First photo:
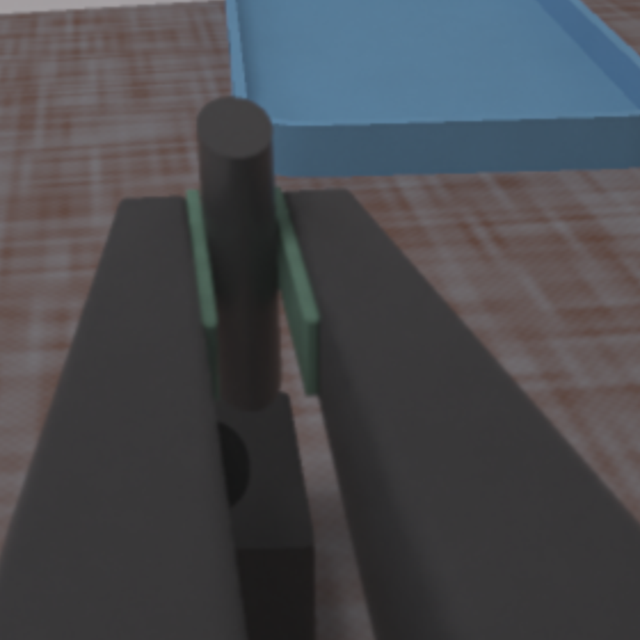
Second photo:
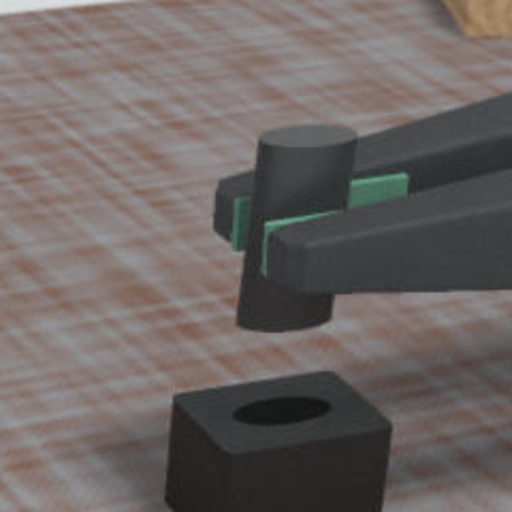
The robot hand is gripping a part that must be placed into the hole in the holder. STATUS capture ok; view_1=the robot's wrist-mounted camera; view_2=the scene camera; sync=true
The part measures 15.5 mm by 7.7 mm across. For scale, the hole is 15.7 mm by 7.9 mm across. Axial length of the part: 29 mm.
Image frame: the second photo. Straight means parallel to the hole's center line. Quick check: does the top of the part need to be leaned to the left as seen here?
Yes.
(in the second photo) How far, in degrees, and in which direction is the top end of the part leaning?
1.7° to the right
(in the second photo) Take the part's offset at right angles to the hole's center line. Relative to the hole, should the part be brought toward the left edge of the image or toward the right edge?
It should be brought toward the right edge.
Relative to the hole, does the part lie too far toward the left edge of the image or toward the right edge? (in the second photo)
It lies too far toward the left edge.
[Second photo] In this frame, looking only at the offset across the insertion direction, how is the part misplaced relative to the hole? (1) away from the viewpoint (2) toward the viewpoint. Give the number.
1
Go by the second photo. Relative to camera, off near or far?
Far
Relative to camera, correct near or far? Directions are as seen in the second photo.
Near
